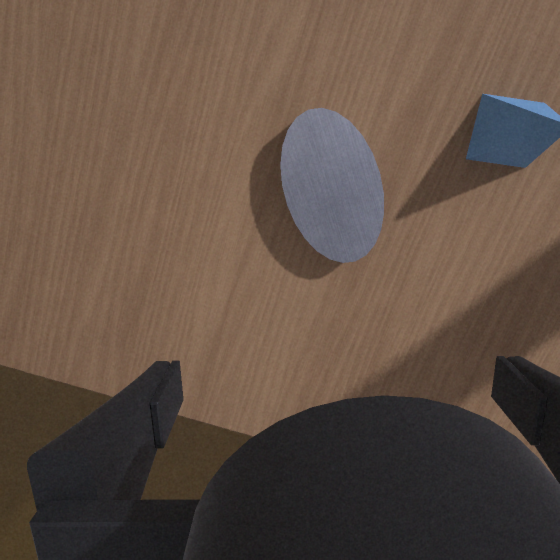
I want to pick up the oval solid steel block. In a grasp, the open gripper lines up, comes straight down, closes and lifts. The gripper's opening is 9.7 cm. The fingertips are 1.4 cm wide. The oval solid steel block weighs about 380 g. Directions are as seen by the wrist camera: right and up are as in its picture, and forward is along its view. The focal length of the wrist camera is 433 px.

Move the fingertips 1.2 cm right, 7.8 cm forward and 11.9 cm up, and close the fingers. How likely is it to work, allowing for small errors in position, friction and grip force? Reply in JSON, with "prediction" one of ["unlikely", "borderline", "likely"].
{"prediction": "unlikely"}

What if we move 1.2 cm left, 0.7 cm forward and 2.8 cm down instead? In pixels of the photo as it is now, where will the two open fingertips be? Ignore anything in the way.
(149, 461) and (445, 458)

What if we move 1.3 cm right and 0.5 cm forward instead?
(224, 376) and (524, 372)
